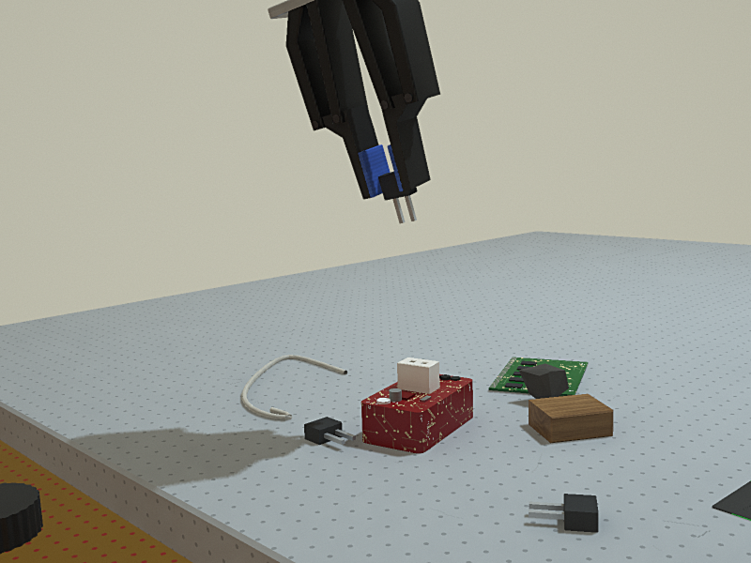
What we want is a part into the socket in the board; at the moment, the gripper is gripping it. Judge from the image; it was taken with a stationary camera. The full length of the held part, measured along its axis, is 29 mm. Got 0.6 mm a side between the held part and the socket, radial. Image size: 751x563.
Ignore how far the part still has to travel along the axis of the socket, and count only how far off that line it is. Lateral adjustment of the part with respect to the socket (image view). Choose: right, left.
Right
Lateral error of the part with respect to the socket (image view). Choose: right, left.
Left
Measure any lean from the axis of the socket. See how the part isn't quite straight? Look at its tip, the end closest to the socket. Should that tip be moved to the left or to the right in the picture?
Left
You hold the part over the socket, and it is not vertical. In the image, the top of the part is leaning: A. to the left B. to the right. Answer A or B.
A
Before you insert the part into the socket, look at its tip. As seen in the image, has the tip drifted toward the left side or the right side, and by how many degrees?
The right side, 14 degrees
